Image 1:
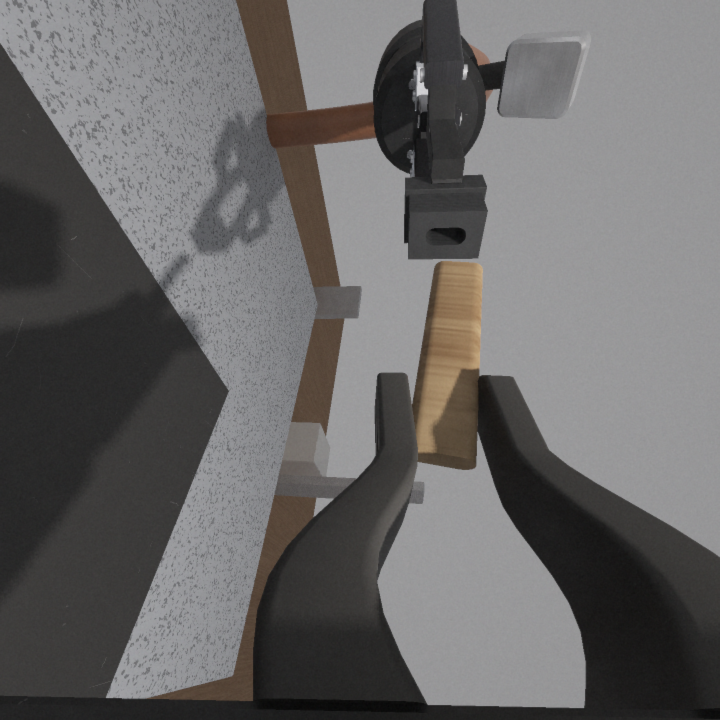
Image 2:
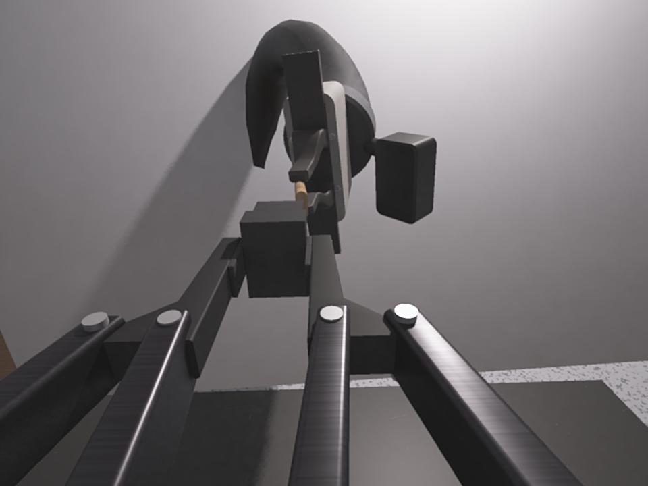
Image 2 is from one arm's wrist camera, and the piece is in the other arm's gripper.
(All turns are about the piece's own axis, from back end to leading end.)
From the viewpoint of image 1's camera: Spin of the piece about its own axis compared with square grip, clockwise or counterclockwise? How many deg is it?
counterclockwise, 7 degrees
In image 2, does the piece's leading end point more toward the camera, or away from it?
toward
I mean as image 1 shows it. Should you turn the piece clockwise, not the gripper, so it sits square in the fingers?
yes
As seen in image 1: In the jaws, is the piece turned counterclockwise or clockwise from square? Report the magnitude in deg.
counterclockwise, 7 degrees
